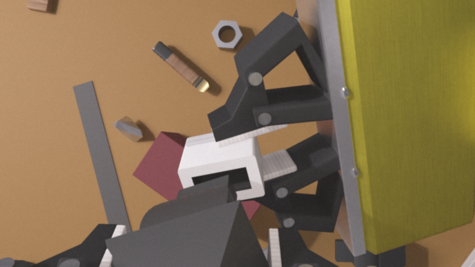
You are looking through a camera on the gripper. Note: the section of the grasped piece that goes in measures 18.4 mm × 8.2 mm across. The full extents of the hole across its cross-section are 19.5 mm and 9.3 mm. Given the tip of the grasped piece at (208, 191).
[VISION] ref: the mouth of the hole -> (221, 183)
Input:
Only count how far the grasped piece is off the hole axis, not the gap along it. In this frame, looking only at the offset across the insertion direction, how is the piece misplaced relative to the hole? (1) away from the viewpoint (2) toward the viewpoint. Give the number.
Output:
1
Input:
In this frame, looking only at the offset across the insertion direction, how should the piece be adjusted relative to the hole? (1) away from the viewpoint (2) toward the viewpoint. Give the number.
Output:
2
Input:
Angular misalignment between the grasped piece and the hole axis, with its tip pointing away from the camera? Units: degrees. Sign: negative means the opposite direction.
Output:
+3
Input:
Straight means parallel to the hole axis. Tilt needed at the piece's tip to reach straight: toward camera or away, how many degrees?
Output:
Toward, 3°
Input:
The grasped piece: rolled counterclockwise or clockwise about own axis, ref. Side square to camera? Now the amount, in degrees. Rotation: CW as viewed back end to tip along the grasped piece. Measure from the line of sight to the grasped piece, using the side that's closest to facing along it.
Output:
Counterclockwise, 31 degrees
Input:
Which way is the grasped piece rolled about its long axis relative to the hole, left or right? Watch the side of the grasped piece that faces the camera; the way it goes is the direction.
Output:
Left
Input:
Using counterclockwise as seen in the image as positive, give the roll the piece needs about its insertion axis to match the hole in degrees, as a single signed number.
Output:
-7
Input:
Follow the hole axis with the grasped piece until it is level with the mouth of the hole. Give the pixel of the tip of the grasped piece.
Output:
(208, 186)
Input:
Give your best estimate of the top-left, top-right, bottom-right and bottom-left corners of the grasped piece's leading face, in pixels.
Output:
(180, 189), (227, 174), (235, 193), (189, 207)
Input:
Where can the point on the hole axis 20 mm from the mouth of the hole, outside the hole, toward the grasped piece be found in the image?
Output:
(218, 220)
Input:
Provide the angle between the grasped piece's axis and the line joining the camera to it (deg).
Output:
33 degrees
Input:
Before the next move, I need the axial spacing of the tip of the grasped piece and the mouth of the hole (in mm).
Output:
3.2 mm
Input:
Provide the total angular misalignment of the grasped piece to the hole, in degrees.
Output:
3 degrees
